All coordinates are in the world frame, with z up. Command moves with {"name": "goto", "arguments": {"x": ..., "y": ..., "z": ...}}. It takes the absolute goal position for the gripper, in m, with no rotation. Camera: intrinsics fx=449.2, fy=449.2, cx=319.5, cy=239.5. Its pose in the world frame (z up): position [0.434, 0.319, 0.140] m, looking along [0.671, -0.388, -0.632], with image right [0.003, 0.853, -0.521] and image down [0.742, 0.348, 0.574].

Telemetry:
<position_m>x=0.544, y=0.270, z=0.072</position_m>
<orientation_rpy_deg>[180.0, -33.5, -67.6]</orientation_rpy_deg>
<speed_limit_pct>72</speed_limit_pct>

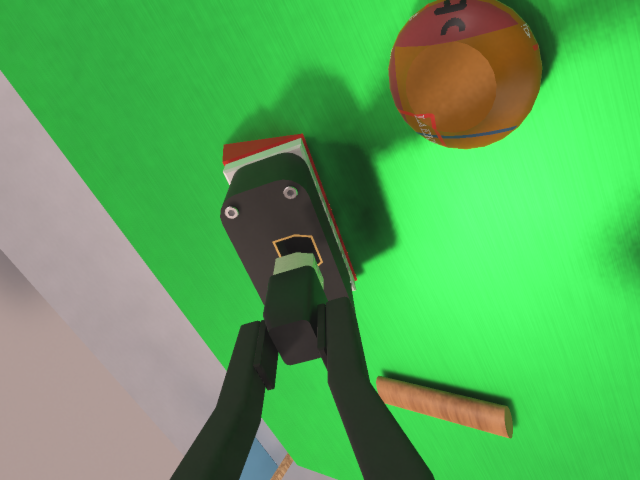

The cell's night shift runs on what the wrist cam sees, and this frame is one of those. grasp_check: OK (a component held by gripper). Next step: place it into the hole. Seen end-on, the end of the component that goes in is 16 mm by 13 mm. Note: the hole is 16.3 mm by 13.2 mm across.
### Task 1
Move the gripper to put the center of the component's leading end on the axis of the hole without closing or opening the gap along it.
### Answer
{"name": "goto", "arguments": {"x": 0.544, "y": 0.269, "z": 0.072}}
